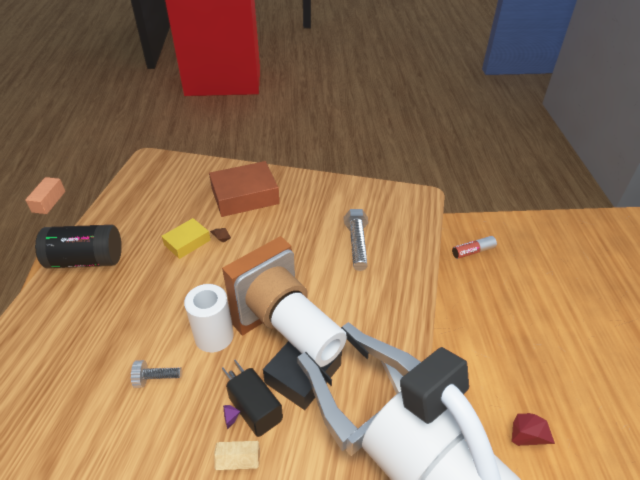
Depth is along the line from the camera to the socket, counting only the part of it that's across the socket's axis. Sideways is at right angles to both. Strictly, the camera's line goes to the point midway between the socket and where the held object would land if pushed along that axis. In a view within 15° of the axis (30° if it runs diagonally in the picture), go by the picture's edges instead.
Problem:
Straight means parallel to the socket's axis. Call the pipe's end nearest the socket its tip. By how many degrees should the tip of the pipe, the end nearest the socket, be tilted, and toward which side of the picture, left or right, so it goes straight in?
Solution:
2.7° to the right
